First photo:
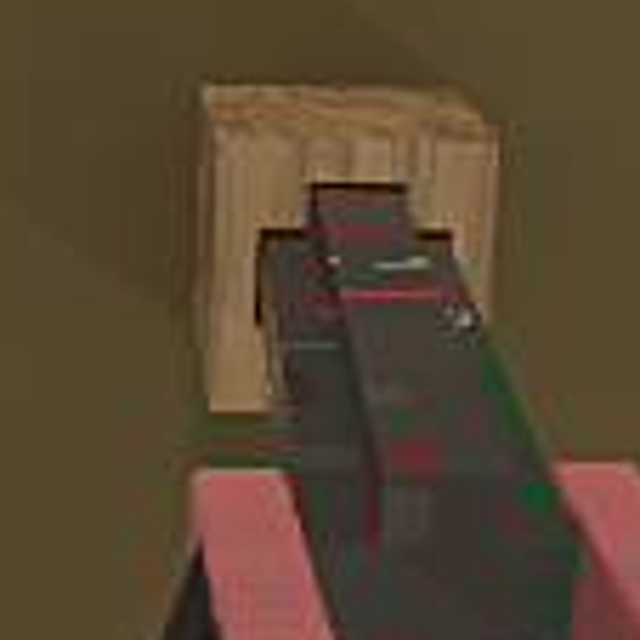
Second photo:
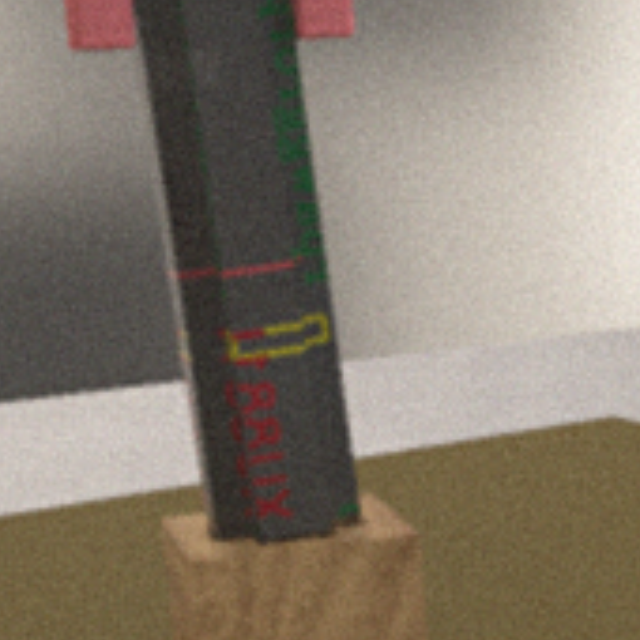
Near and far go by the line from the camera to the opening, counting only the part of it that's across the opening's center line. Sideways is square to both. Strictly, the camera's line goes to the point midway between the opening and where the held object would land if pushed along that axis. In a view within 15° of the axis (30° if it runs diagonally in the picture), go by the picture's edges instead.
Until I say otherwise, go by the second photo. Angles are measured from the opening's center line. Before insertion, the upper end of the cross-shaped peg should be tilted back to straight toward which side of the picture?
Right
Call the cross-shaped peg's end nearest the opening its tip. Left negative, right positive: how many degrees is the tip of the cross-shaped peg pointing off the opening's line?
2.9°
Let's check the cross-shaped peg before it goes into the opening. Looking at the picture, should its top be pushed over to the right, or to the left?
Right
